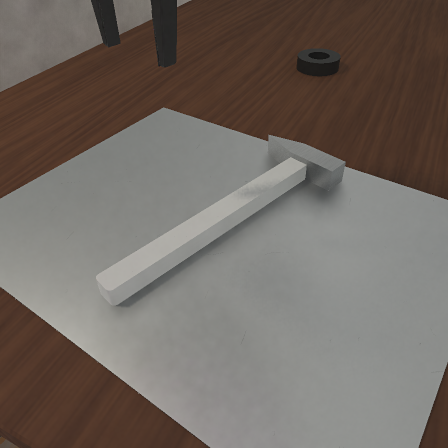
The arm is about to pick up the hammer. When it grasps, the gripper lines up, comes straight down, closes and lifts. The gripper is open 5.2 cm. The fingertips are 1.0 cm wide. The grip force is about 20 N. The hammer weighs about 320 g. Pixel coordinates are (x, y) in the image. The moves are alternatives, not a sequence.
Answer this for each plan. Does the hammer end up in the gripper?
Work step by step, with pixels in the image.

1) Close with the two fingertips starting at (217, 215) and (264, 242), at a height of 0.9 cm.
Way in: a finger hits the hammer at (220, 205).
Answer: No.

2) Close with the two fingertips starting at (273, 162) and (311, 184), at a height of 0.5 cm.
Way in: clear.
The fingers overlap it by 1.2 cm from their tips.
Width at the pads: 2.0 cm
Once gripped, the pads press on it head-on.
Weight: about 320 g
Center of mass: (296, 169), 0.2 cm horizontally from the middle of where it's gripped
The pads can hold that.
Answer: Yes.

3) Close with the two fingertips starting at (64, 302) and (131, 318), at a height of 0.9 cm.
Way in: clear.
Between the pads: nothing. They close 0.8 cm to the side of it.
Answer: No.
